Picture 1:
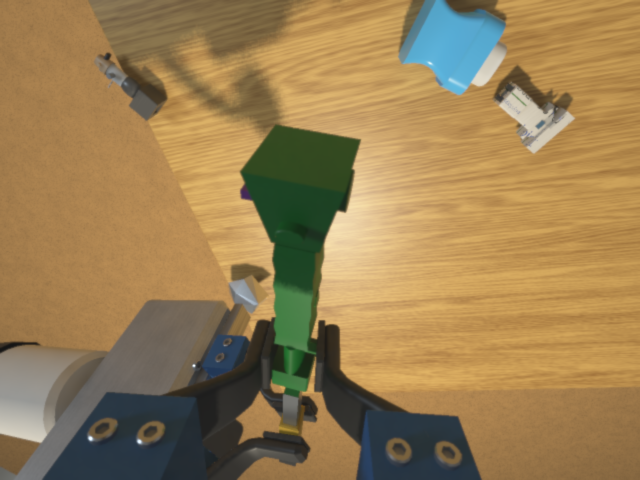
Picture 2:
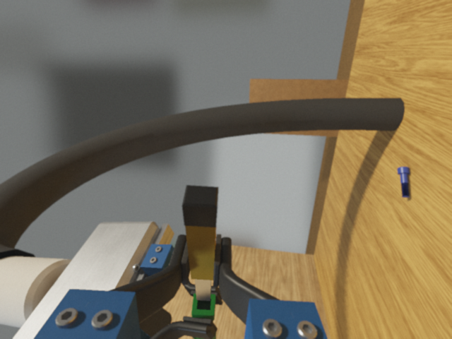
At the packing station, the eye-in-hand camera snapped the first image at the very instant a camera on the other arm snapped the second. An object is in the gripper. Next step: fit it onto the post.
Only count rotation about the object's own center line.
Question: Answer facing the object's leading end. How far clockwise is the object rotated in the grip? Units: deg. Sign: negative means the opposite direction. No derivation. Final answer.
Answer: -10
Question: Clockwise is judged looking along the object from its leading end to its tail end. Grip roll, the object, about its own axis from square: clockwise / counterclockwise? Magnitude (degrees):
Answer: counterclockwise, 10°
